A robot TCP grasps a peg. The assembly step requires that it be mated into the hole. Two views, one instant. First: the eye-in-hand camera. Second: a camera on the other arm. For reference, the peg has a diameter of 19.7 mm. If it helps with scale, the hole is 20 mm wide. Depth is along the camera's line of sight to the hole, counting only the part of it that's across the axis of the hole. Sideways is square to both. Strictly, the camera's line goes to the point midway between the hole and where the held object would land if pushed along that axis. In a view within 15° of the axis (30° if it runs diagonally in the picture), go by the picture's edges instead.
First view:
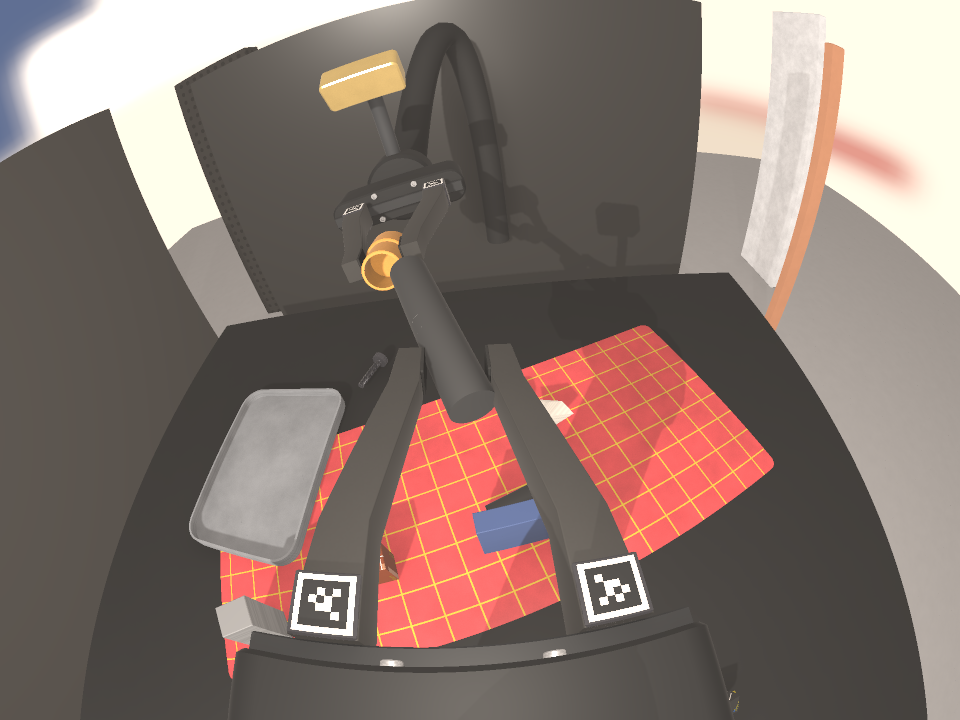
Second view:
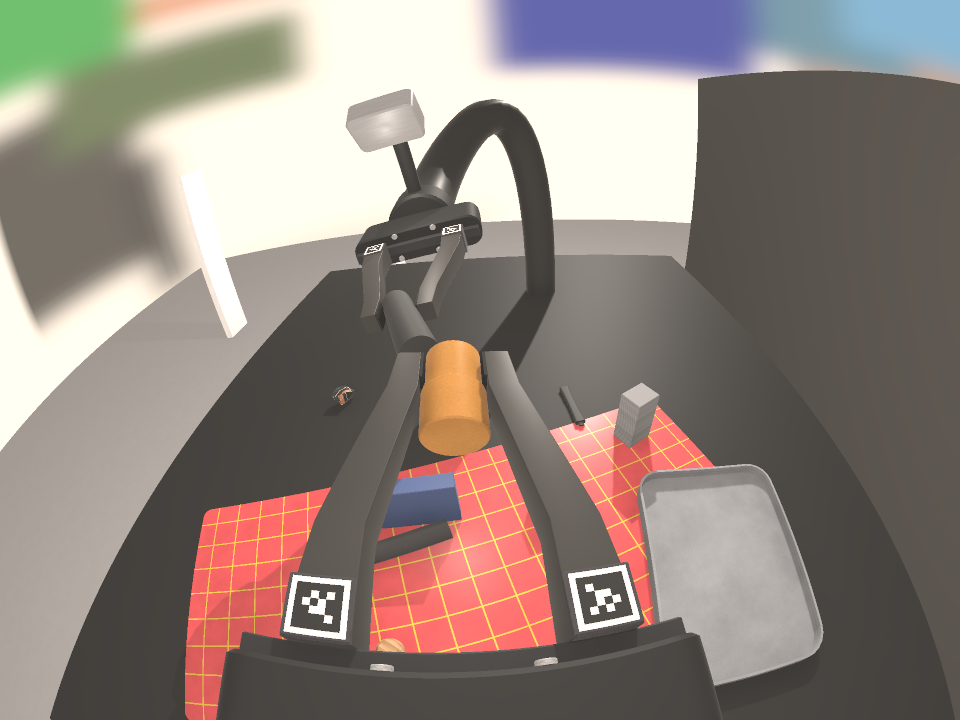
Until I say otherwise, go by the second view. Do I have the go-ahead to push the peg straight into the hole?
Not yet. Tilt the peg's rear end 13° right and 22° to the near side, pivoting on its tip. Shift the peg 14.4 mm right and 3.7 mm to the near side. Then push it straight in.

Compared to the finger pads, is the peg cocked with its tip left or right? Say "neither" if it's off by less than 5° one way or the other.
Right

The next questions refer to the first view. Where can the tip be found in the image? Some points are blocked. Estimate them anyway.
[408, 271]

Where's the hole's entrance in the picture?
[382, 271]

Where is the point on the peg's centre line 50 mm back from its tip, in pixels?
[438, 334]

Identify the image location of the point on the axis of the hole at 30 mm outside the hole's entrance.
[372, 292]

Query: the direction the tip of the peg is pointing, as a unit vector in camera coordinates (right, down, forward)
[-0.39, -0.71, 0.59]

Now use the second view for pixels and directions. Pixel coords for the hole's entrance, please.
[452, 359]

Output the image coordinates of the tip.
[420, 356]

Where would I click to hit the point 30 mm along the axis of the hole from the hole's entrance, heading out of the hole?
[452, 316]

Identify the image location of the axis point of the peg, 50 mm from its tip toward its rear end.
[405, 322]

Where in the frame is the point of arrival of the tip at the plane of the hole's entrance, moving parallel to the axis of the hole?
[419, 364]

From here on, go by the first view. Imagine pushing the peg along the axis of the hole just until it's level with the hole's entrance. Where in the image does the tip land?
[409, 268]

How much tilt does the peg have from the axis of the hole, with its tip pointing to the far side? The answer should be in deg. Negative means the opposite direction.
-8

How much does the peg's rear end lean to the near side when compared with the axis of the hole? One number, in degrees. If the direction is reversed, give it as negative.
-8
